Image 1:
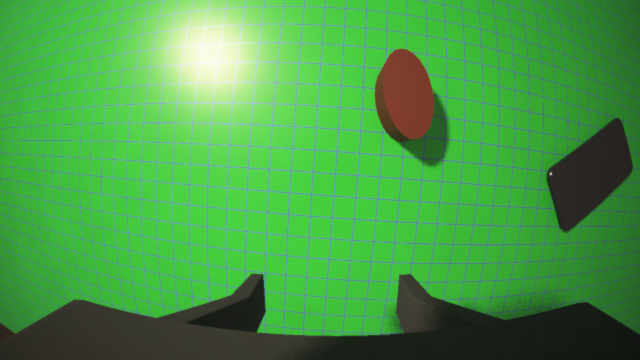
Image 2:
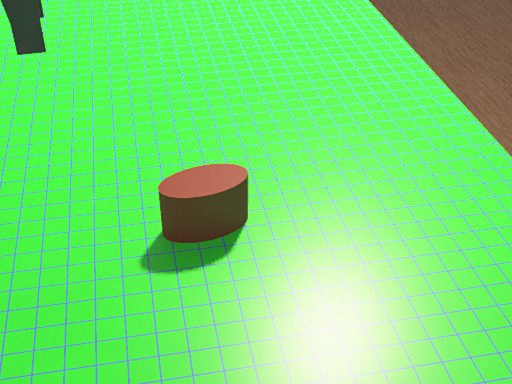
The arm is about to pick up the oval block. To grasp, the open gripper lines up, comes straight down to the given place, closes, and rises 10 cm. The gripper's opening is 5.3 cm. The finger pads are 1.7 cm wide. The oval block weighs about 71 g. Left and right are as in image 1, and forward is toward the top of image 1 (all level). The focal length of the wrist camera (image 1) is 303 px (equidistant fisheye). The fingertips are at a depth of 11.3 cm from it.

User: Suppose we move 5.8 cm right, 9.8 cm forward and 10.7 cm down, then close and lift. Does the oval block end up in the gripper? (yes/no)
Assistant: yes
